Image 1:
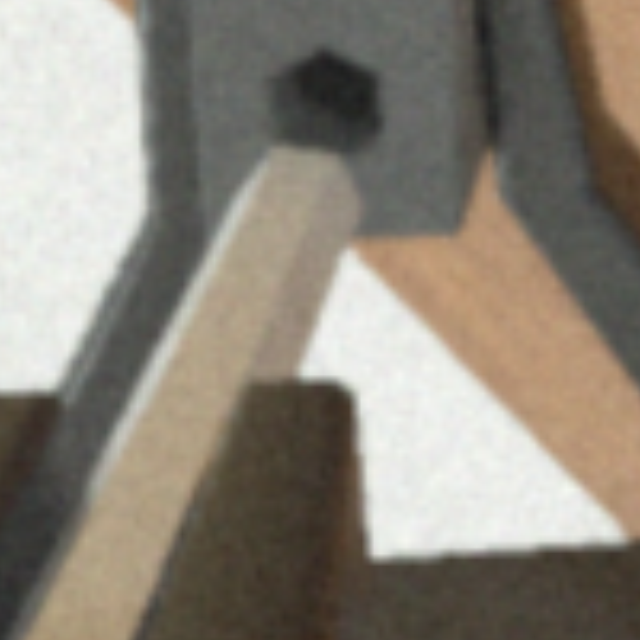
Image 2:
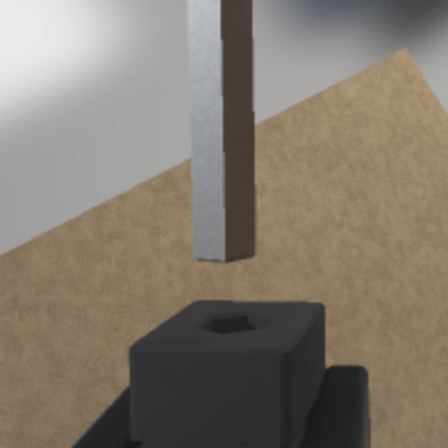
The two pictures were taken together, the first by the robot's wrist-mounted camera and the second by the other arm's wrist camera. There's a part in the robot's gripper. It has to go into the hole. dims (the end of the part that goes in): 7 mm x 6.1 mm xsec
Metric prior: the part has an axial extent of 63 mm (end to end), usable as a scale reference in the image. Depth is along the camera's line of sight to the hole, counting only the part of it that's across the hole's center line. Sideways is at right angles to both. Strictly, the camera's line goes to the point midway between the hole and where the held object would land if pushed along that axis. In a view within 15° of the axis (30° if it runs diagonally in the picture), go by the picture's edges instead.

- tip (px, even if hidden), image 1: (303, 196)
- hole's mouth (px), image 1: (326, 108)
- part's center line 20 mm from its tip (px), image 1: (230, 360)
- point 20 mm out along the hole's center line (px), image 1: (257, 228)
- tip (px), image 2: (225, 255)
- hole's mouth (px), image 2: (236, 321)
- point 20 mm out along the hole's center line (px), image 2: (233, 137)
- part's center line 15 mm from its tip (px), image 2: (222, 111)
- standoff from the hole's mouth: 8 mm
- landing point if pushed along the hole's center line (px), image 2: (226, 329)
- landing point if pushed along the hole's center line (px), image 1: (327, 151)
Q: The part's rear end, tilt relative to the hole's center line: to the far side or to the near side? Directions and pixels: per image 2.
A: near side
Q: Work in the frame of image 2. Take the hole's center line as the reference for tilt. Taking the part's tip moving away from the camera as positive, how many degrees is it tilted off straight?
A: 3°
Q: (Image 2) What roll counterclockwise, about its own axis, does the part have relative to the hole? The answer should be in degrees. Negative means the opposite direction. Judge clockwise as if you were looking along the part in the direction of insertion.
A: 20
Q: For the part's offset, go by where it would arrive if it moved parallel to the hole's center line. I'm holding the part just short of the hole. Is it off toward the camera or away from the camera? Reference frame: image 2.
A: It's off toward the camera.
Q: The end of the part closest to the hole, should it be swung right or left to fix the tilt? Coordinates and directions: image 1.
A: It should be swung right.
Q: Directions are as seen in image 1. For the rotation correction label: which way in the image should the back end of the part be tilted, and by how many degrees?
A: Left, 2°
